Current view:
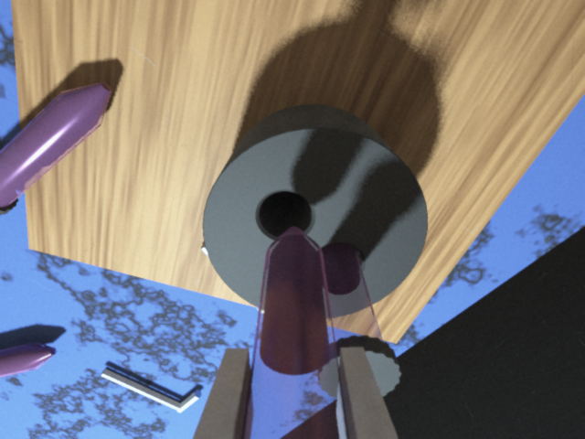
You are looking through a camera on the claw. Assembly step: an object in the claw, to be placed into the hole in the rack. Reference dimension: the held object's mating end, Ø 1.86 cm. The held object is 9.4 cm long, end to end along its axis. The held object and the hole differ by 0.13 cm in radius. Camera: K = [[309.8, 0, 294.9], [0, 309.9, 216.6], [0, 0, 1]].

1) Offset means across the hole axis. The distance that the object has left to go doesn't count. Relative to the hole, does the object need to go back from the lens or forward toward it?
Forward toward the lens, 1.1 mm.

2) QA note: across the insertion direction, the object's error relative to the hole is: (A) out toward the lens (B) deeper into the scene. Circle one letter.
B

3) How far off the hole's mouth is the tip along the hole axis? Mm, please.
9.1 mm

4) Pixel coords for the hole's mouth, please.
(285, 217)

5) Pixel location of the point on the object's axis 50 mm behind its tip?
(294, 345)

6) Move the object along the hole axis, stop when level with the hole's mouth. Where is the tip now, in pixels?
(294, 219)

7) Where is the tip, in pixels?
(294, 231)

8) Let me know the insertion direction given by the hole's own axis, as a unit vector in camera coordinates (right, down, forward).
[0.00, -0.48, 0.88]

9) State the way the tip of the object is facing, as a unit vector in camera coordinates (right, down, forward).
[-0.01, -0.48, 0.88]

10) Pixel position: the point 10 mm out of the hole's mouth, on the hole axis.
(284, 230)
